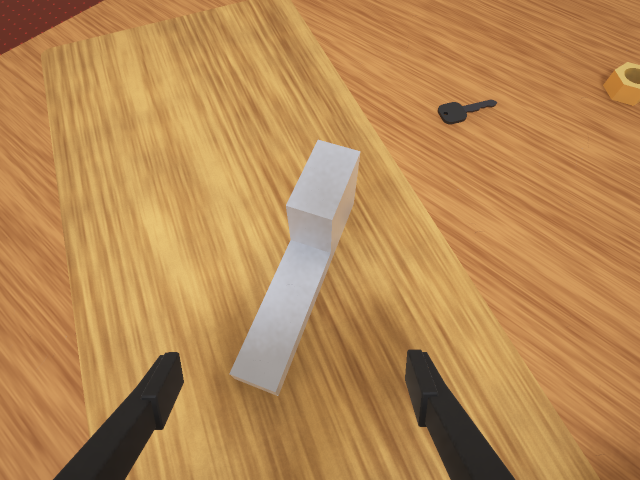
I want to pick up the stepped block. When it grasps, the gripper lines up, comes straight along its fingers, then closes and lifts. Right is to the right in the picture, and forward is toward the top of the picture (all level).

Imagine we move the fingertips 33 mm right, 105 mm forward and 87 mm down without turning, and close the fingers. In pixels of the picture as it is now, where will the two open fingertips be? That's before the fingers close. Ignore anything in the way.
(292, 237) and (414, 235)

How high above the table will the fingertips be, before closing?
12 mm

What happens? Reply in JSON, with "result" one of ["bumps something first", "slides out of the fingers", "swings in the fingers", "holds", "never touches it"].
{"result": "bumps something first"}

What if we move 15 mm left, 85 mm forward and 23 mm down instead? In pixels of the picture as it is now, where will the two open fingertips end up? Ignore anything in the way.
(193, 211) and (354, 209)

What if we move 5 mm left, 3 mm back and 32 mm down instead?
(190, 388) and (381, 386)

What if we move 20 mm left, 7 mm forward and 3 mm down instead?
(138, 349) and (352, 347)

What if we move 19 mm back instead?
(173, 422) and (411, 419)

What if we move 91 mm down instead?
(229, 397) and (376, 395)

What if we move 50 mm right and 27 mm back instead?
(311, 447) and (555, 444)

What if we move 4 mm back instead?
(180, 377) and (406, 374)
